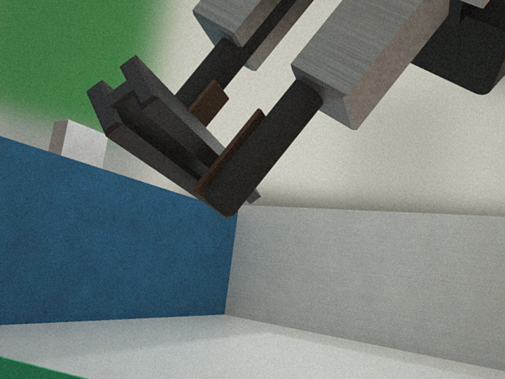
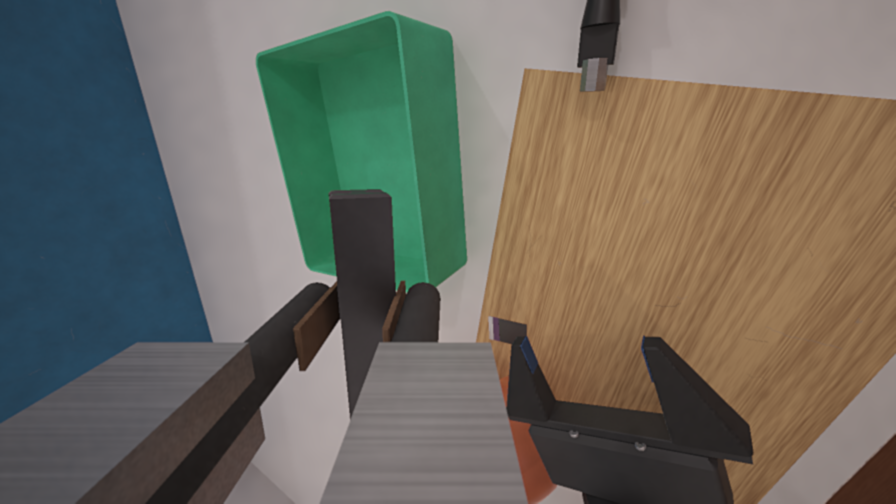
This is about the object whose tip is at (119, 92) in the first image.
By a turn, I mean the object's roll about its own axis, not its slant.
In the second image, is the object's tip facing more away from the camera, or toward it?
away

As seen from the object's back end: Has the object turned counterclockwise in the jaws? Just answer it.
yes

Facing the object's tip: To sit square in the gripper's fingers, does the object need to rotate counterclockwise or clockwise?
counterclockwise

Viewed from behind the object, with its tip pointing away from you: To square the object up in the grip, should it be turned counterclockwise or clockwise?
clockwise

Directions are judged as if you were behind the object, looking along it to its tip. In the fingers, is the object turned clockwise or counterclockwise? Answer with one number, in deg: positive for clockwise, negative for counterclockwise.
-19.3
